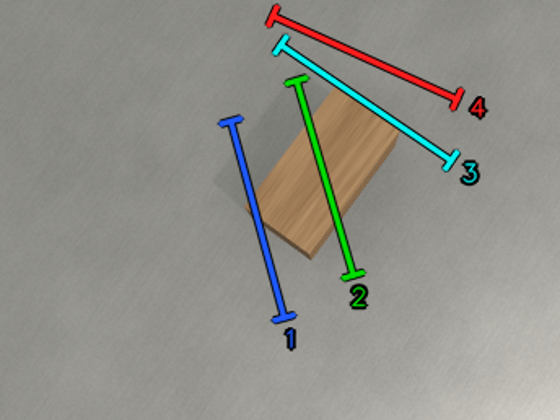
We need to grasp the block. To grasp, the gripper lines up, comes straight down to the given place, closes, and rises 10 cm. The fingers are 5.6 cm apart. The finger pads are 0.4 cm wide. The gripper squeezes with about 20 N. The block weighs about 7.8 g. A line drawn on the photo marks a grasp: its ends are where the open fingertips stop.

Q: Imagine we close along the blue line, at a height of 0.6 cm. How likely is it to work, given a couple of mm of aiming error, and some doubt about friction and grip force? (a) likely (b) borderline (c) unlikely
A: c
